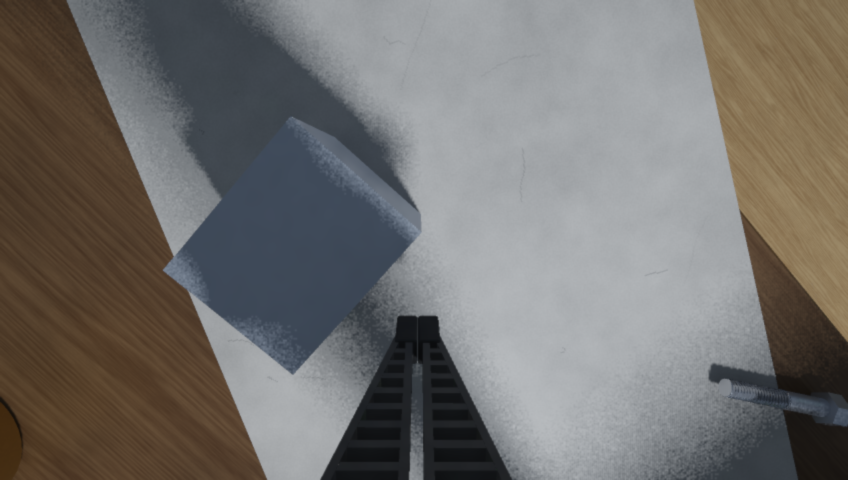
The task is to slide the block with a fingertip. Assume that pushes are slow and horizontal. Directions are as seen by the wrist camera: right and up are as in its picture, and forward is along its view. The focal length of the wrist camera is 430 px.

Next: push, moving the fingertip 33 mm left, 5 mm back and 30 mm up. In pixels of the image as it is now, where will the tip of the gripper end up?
(340, 258)

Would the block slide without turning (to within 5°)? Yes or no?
Yes
